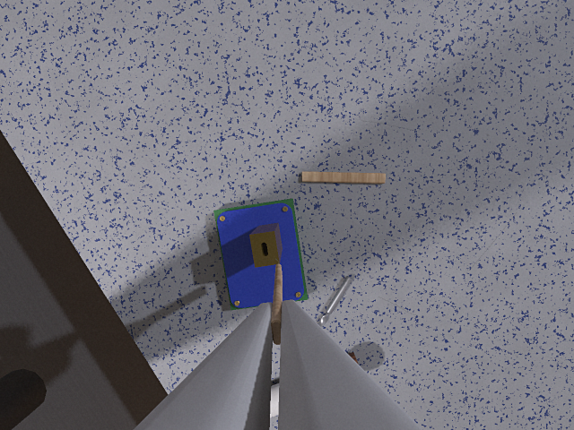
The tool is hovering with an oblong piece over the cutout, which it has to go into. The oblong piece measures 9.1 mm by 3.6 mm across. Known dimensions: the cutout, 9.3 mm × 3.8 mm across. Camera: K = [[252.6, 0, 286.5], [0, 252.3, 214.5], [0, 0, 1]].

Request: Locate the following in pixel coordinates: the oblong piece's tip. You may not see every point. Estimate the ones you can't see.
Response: [278, 270]
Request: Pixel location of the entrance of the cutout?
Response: [264, 249]
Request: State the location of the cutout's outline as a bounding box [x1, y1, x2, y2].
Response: [261, 242, 268, 256]
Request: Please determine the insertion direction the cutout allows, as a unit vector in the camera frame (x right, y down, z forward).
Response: [0.02, -0.08, 1.00]
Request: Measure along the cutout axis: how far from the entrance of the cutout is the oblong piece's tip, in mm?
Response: Unclear from nearly end-on: about 0 to 15 mm. A side view would settle it.
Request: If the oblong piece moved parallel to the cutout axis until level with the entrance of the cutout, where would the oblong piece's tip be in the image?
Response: [279, 267]
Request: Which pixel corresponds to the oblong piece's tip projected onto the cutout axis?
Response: [263, 251]
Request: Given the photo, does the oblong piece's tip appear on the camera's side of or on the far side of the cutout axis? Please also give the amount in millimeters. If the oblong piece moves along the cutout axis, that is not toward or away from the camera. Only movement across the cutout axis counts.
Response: 8.6 mm to the far side
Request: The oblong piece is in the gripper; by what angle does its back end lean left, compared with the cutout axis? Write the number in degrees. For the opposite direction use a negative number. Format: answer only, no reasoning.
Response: -2
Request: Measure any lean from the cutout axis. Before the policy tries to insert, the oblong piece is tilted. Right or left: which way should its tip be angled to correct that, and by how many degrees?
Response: Right, 2 degrees
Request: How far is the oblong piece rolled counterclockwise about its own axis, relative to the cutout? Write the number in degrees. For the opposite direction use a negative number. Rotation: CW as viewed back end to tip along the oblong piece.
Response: -2
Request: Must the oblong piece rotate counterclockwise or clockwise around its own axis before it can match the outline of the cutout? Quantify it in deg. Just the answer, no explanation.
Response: 2 degrees counterclockwise
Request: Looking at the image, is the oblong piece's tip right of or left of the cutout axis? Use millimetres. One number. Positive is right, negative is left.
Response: 12.9
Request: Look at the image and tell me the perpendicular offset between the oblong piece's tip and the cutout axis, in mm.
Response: 15.5
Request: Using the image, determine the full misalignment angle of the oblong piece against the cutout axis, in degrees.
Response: 2
